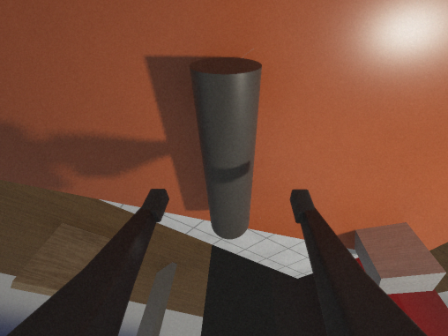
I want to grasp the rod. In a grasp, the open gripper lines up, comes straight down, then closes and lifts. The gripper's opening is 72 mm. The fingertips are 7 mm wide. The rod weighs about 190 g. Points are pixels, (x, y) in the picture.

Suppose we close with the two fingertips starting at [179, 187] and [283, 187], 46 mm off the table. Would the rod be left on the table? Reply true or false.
true
